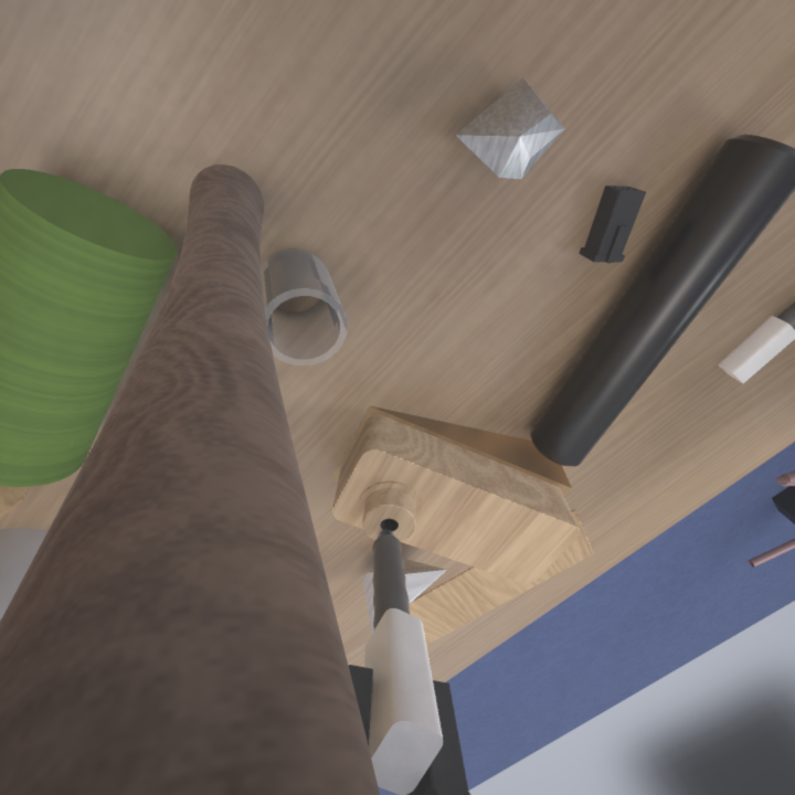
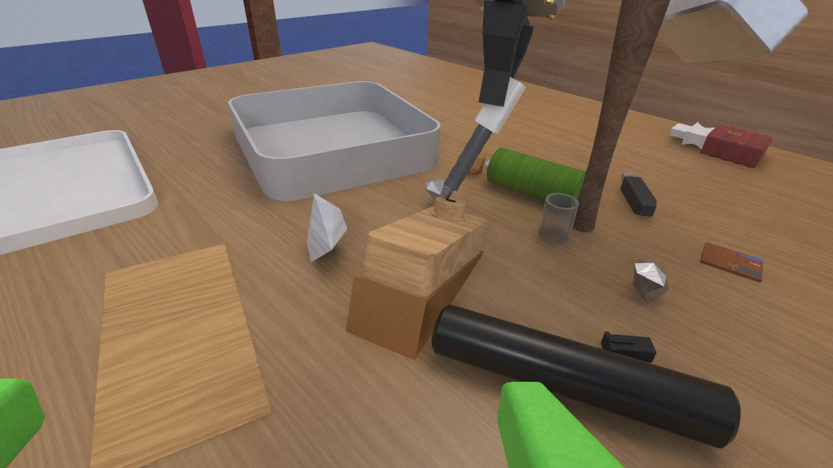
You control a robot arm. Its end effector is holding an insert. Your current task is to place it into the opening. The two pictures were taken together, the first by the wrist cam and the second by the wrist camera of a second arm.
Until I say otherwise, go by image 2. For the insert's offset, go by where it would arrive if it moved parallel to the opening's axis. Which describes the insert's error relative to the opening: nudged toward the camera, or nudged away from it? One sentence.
It's nudged away from the camera.
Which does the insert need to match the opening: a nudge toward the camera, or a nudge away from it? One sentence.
It needs a nudge toward the camera.
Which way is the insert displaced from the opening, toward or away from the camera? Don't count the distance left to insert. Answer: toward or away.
away
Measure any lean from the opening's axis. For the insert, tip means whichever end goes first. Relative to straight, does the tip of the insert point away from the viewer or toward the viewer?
away
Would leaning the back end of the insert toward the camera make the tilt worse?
Yes
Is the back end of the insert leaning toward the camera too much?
Yes
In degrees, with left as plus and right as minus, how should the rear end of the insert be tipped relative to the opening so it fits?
+20°
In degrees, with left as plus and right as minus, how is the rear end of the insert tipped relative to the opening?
-20°
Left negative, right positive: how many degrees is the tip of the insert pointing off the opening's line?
-20°
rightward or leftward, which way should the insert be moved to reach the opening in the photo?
rightward
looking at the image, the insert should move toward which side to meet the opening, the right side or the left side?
the right side
